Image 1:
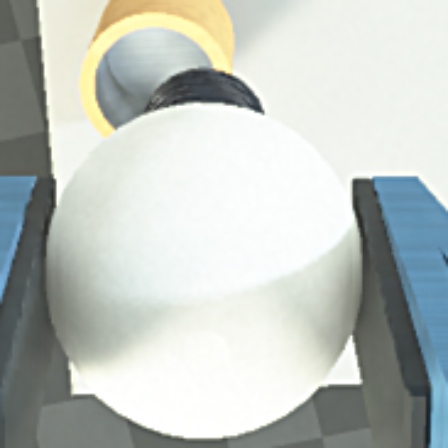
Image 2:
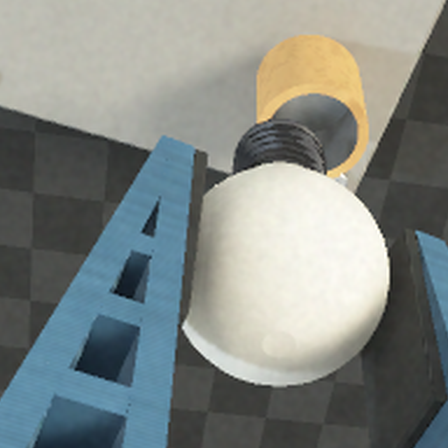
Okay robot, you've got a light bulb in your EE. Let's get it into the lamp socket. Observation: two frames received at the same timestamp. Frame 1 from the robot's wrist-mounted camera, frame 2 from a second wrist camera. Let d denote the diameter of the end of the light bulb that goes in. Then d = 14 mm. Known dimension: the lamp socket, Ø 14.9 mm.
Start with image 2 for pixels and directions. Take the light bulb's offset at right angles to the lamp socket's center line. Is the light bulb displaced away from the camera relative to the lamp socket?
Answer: No
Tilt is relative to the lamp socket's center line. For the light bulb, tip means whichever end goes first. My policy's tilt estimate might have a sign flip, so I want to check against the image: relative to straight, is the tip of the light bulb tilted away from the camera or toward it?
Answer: The tip is tilted away from the camera.
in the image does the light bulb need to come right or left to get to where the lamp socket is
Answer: right
